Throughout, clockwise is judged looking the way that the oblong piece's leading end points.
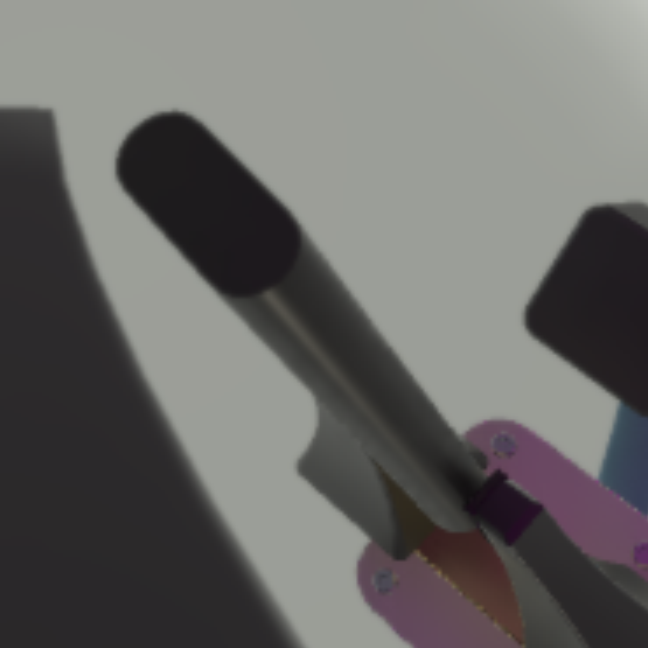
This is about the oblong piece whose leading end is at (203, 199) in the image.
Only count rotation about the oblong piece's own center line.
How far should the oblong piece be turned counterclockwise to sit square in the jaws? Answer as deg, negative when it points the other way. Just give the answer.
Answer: -7
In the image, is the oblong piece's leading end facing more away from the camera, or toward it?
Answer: Toward
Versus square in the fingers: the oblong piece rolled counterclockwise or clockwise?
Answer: Counterclockwise
